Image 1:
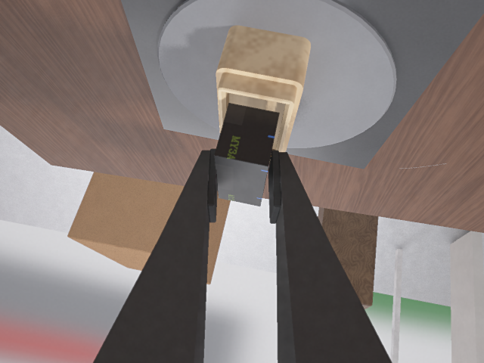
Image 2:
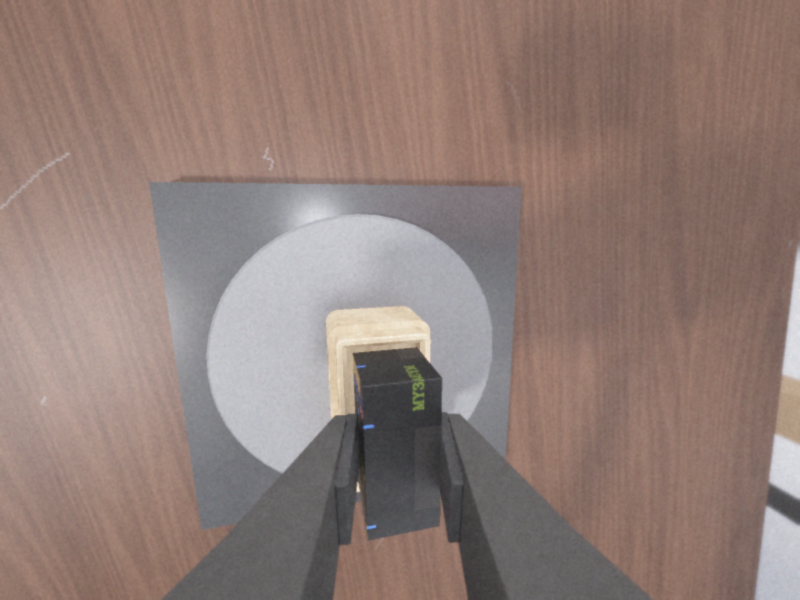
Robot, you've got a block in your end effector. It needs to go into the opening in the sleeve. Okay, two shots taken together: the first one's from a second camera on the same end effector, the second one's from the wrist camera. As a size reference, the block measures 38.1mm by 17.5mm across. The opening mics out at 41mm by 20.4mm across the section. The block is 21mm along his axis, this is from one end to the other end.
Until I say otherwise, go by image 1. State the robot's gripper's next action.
It's lined up and straight, so push it straight in.
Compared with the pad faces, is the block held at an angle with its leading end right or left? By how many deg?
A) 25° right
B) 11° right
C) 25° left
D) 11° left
B
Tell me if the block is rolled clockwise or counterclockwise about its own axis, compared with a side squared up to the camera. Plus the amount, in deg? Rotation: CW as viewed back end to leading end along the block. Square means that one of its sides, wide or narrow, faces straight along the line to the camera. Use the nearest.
Counterclockwise, 4°
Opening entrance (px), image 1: (252, 132)
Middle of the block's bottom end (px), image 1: (251, 136)
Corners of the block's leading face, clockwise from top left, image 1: (228, 102), (279, 112), (269, 162), (229, 154)
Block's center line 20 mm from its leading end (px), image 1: (240, 183)
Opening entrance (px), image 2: (386, 415)
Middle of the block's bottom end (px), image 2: (386, 414)
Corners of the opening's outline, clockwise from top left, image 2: (346, 349), (421, 343), (421, 473), (352, 485)
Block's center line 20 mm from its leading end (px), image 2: (403, 460)
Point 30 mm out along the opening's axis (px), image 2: (413, 492)
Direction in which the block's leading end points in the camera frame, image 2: [-0.22, -0.20, 0.95]
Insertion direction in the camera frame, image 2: [-0.22, -0.20, 0.95]
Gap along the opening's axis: 1.2 mm
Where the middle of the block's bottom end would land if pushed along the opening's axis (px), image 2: (385, 412)
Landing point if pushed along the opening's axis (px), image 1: (252, 133)
